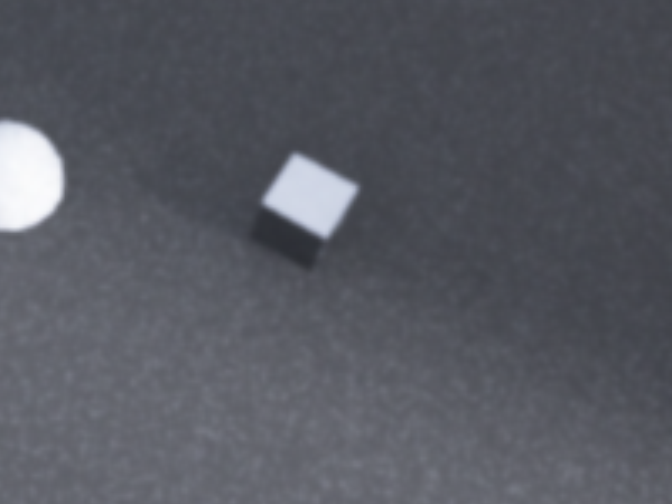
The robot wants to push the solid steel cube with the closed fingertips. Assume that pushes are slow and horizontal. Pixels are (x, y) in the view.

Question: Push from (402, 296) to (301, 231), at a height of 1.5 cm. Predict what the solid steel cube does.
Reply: It slides, and turns clockwise by about 35° (seen from above).
